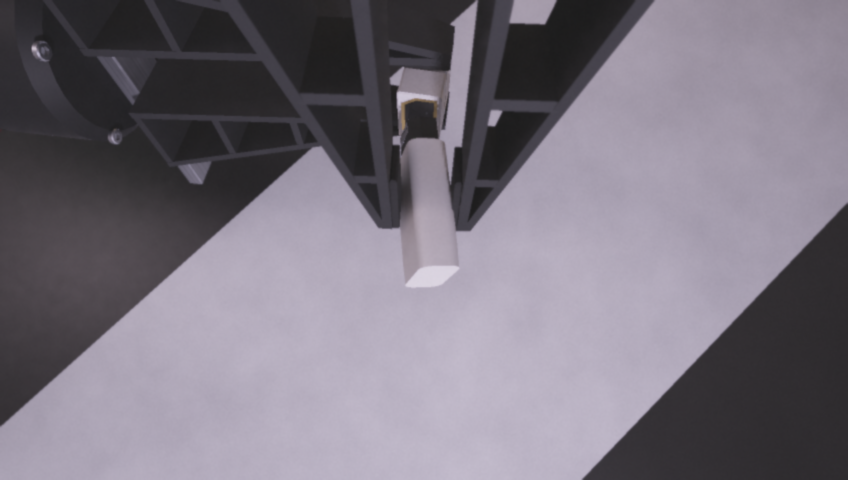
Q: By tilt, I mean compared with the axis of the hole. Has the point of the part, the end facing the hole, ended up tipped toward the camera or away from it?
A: Toward the camera
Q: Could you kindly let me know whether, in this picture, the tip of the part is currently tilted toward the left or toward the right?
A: The tip is tilted toward the left.
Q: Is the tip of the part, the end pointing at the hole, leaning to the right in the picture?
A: No
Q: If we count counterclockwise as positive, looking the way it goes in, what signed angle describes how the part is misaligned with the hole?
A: -14.2°
